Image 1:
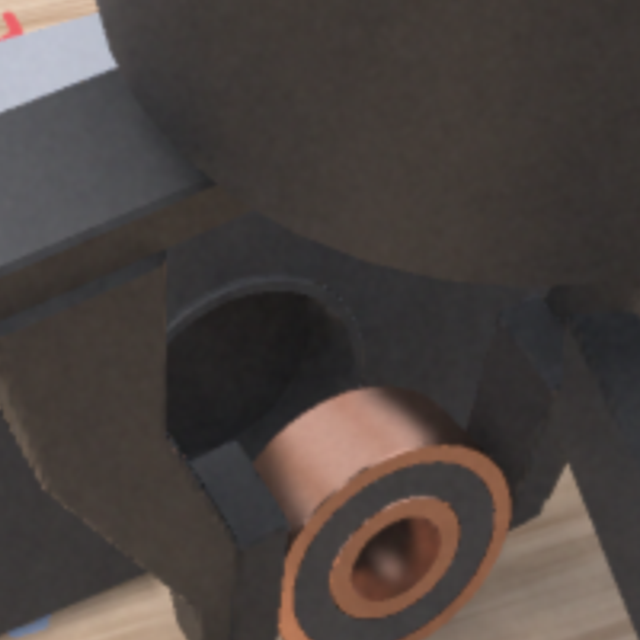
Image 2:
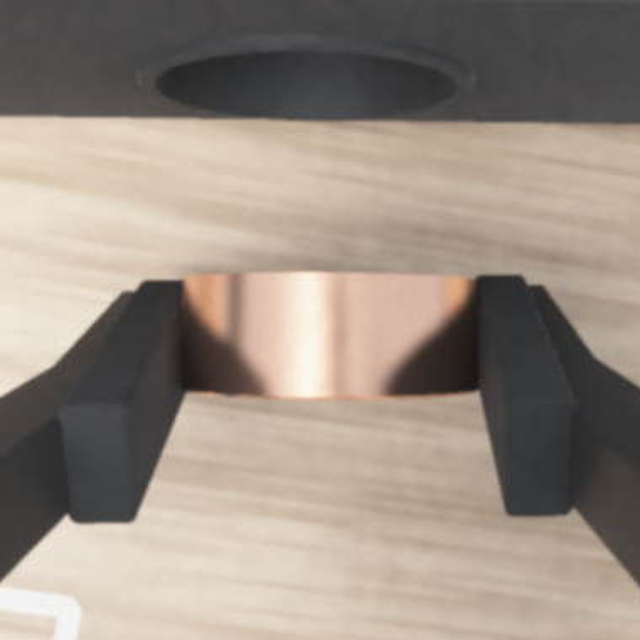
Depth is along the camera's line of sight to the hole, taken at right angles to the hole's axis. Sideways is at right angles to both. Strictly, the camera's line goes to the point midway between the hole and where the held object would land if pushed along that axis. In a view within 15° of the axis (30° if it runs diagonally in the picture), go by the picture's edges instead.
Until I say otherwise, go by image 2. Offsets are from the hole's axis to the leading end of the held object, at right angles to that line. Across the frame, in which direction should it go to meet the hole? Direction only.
left
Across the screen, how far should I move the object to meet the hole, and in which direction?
2.9 mm to the left
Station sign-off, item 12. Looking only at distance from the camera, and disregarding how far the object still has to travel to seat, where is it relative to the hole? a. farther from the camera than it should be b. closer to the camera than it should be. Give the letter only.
a
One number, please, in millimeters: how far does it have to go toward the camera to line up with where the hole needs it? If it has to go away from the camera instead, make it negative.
+2.5 mm
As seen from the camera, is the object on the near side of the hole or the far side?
far
